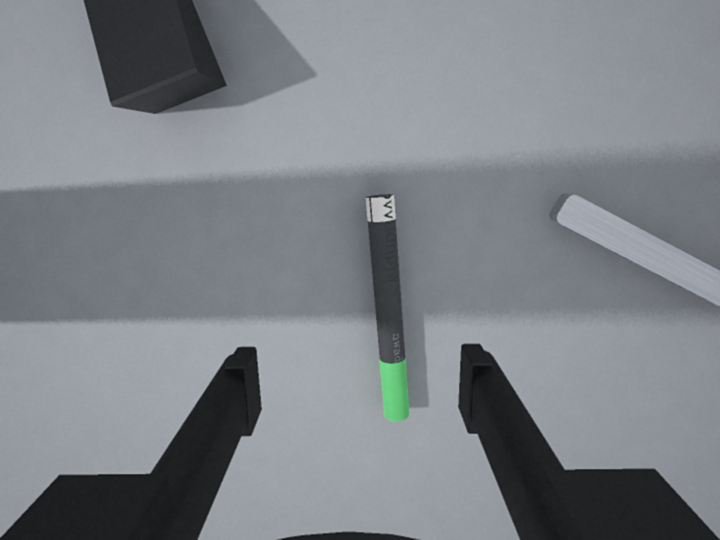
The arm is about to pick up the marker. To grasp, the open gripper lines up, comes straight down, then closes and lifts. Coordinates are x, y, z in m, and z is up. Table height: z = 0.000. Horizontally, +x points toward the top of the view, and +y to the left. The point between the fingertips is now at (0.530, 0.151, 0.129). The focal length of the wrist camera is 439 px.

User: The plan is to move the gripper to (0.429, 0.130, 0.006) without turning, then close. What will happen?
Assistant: It's held firmly, and lifts cleanly.
